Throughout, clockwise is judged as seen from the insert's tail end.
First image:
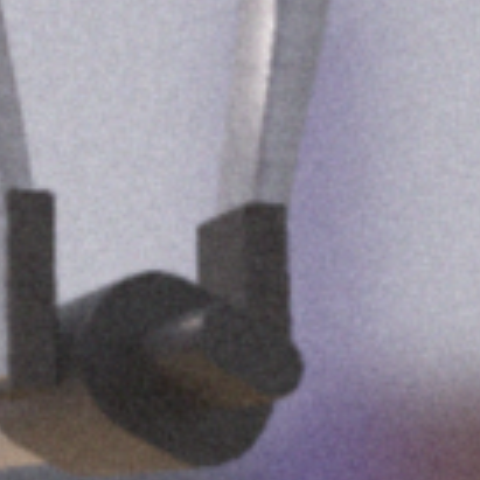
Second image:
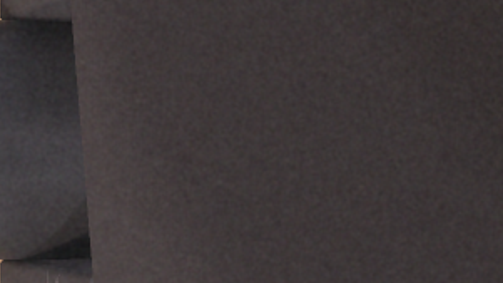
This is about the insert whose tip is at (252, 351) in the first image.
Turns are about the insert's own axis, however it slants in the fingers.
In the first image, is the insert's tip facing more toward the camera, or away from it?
toward
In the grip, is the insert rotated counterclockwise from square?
yes
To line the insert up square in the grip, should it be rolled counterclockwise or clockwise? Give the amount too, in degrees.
clockwise, 28°
